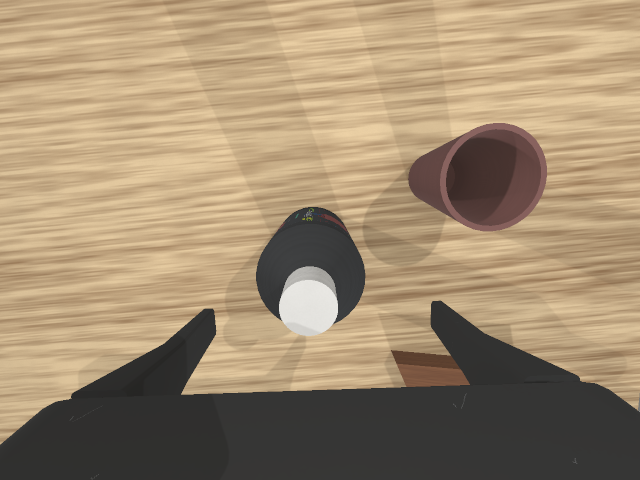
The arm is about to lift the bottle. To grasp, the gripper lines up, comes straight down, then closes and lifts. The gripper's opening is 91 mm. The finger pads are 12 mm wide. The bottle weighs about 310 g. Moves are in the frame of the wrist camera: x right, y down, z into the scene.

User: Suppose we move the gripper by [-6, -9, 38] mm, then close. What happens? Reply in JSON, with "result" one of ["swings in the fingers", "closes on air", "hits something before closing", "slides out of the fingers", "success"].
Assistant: {"result": "success"}

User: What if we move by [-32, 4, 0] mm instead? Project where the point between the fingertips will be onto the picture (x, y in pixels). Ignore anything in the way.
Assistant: [247, 326]

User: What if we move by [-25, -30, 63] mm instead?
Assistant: [281, 243]

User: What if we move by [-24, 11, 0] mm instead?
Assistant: [265, 342]

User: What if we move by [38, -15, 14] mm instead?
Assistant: [405, 278]

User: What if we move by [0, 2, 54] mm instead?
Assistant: [322, 300]

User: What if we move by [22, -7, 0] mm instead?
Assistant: [375, 299]

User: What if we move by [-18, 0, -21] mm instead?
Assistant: [274, 331]
